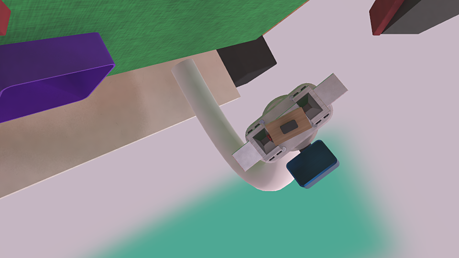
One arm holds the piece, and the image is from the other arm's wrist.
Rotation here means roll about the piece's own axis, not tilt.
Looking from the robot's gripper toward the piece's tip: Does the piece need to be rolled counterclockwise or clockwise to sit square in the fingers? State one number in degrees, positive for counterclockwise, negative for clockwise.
-11.5
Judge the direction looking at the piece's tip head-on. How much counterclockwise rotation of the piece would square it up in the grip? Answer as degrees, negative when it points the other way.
11.5
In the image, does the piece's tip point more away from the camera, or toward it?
Toward
